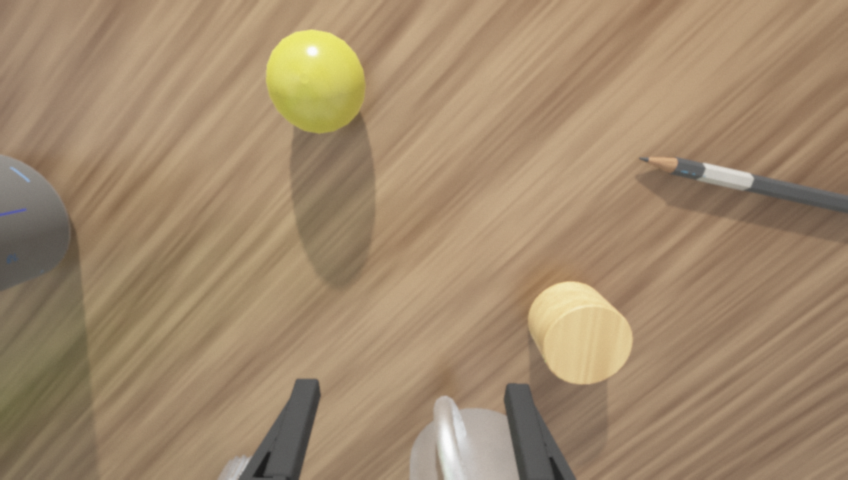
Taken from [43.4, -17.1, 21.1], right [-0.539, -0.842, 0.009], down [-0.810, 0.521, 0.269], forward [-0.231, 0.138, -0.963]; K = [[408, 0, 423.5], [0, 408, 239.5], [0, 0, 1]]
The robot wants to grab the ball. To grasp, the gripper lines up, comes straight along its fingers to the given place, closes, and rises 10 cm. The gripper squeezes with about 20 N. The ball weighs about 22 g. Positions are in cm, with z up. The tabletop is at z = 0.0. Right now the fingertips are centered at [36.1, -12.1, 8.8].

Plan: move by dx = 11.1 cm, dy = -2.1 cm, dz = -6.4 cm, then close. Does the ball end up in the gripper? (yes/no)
yes

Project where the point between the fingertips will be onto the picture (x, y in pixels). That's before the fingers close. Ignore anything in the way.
[315, 84]

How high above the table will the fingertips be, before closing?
2.4 cm
